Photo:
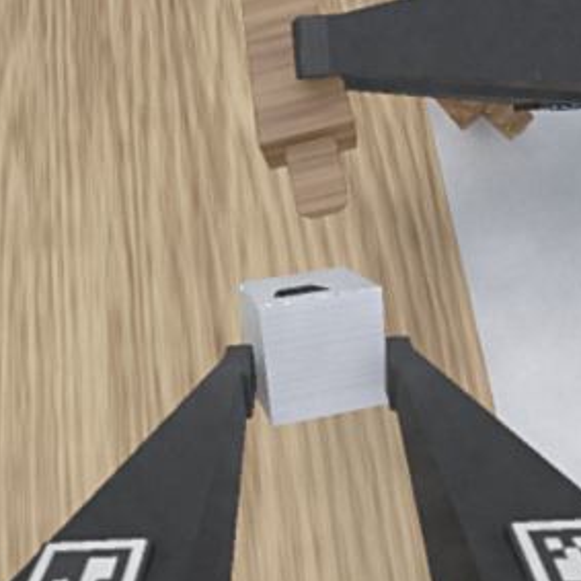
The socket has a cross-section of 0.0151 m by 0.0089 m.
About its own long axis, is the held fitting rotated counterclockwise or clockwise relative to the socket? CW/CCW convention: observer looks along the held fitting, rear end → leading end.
clockwise
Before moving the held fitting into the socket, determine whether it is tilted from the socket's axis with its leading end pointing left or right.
right
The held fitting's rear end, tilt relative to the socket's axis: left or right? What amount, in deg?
left, 7°
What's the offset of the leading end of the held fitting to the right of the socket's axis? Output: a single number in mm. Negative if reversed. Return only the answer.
9.2
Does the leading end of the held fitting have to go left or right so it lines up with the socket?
left
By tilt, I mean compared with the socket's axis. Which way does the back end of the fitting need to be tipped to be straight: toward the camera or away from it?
The back end needs to be tipped toward the camera.
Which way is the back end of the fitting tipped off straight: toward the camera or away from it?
The back end is tipped away from the camera.
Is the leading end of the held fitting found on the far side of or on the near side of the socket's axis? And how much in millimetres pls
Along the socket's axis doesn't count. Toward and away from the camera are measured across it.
Unclear from this view: somewhere between 0.0 mm and 11.0 mm to the far side. A closer look or another angle would help.
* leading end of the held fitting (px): [325, 212]
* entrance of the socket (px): [298, 290]
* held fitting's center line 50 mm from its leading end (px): [286, 43]
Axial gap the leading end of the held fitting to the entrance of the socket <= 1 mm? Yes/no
no
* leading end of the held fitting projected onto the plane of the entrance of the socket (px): [331, 285]
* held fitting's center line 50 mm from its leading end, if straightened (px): [308, 12]
